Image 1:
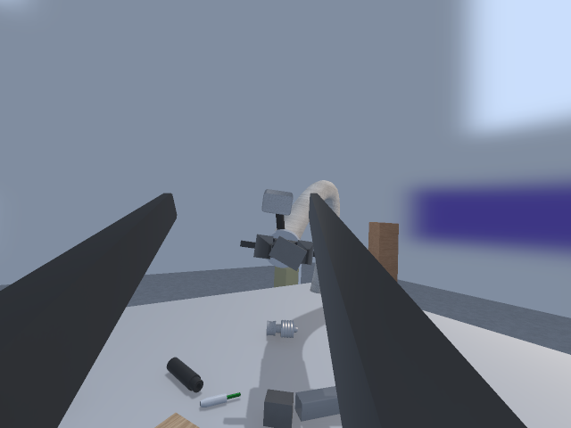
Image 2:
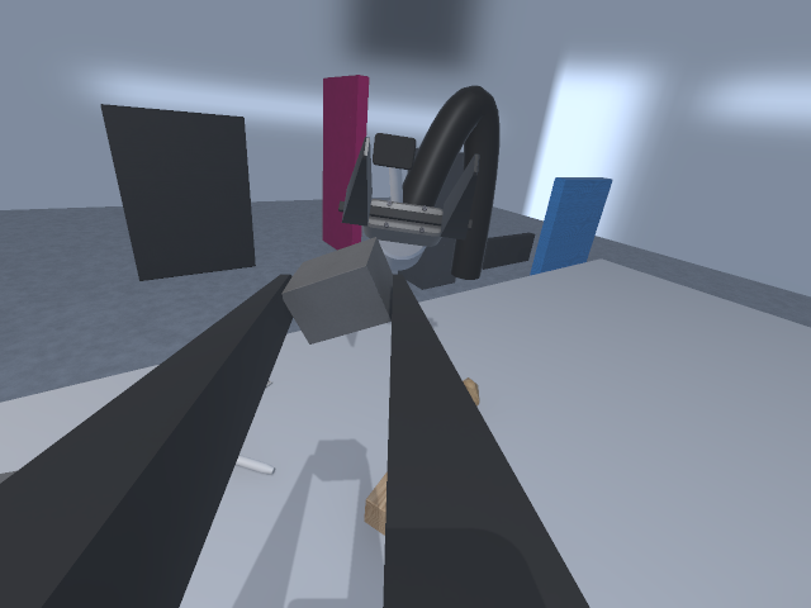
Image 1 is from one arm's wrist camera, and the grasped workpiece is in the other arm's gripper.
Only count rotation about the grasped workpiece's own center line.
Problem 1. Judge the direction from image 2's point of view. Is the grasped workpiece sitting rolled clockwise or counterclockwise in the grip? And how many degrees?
counterclockwise, 21 degrees
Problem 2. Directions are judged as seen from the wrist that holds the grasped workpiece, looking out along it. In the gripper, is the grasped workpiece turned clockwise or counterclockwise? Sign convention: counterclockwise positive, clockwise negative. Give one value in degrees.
21
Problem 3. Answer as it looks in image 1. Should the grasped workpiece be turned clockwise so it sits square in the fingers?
no
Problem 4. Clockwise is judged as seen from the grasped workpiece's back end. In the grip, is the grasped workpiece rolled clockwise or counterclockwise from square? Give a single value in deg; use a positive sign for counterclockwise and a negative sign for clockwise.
21
